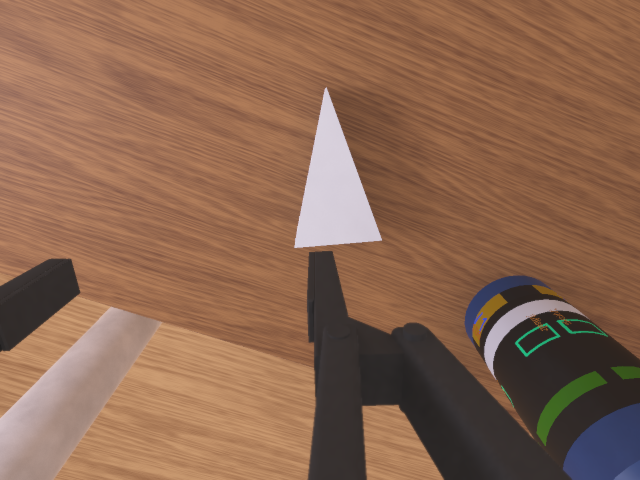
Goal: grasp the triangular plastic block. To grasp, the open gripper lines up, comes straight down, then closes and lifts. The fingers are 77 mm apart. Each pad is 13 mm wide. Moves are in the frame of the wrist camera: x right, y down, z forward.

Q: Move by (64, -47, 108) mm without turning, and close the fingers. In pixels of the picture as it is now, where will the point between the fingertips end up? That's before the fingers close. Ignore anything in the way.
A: (355, 181)

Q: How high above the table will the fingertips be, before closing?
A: 12 mm

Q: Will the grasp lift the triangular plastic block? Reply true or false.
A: true

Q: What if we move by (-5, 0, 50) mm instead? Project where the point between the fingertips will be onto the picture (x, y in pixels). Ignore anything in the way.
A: (218, 263)

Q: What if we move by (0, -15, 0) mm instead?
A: (193, 226)
